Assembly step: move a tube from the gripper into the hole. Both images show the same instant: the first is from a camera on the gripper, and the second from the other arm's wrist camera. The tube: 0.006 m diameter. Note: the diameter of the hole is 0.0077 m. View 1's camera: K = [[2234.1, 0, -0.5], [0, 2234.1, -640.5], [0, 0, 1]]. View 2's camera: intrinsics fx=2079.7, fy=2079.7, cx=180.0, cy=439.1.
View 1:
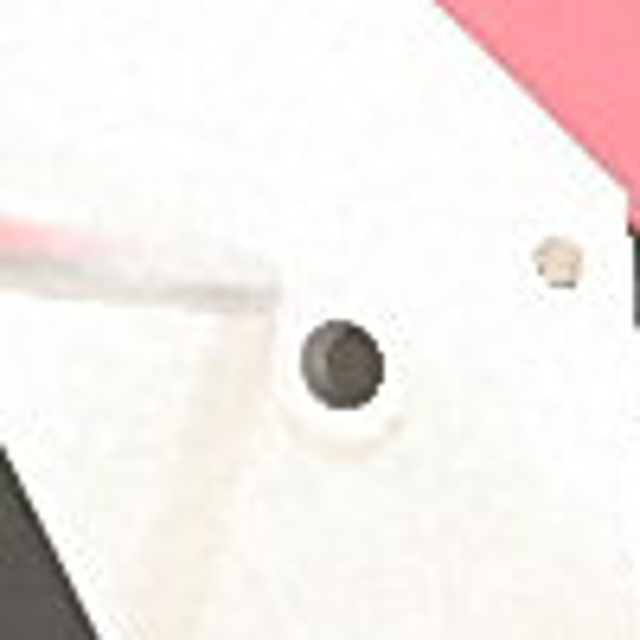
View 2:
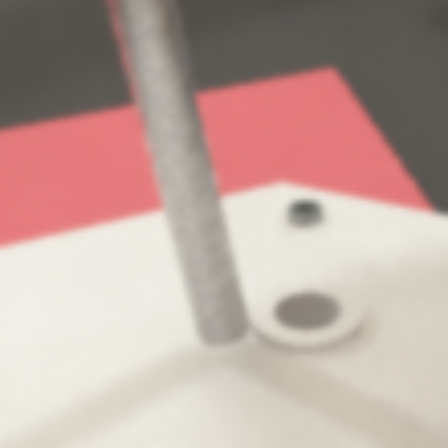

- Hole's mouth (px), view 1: (341, 365)
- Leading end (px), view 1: (253, 282)
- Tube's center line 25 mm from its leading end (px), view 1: (145, 269)
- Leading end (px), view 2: (222, 326)
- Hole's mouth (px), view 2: (307, 311)
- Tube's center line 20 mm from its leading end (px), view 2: (189, 194)
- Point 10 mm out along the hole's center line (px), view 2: (304, 234)
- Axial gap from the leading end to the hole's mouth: 0.13 cm
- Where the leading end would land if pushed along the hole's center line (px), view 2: (223, 335)
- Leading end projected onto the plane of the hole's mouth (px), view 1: (255, 282)
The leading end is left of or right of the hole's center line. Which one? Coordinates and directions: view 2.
Left
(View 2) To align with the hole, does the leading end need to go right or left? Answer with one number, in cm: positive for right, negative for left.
0.93
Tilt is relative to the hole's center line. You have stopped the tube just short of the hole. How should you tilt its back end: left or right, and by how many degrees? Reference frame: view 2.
Right, 6°
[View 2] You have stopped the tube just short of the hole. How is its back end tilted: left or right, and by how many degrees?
Left, 6°
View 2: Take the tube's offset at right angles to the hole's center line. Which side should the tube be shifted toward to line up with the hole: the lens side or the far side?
the far side
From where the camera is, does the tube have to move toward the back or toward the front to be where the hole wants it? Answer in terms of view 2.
back
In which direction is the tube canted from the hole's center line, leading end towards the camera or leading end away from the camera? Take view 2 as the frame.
Away
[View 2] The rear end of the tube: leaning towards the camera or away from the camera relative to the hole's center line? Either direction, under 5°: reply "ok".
Towards
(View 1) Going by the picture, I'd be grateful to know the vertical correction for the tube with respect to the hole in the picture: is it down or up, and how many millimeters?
Down, 6.9 mm
